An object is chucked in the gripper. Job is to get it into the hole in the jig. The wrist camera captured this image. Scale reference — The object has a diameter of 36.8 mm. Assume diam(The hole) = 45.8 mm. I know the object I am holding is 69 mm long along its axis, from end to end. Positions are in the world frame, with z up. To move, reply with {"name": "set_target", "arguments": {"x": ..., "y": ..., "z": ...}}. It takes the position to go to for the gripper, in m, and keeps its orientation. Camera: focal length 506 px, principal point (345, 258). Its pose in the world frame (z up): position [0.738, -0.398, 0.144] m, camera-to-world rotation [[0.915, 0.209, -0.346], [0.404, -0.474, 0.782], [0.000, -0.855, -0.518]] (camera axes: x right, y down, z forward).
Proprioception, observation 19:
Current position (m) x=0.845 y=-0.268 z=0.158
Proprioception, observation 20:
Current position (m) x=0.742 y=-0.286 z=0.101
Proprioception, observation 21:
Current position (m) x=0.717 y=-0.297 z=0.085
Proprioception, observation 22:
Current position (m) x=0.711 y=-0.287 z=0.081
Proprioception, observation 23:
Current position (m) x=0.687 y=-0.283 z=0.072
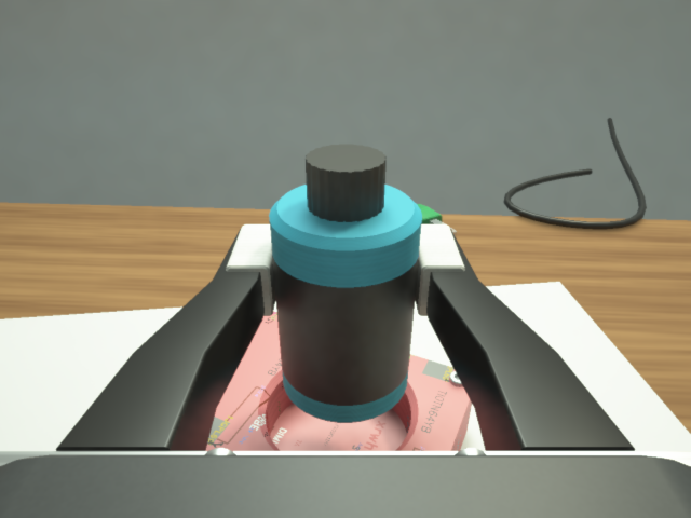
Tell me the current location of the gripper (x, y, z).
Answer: x=0.687 y=-0.283 z=0.072
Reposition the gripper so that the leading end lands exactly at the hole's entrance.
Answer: {"name": "set_target", "arguments": {"x": 0.684, "y": -0.282, "z": 0.059}}
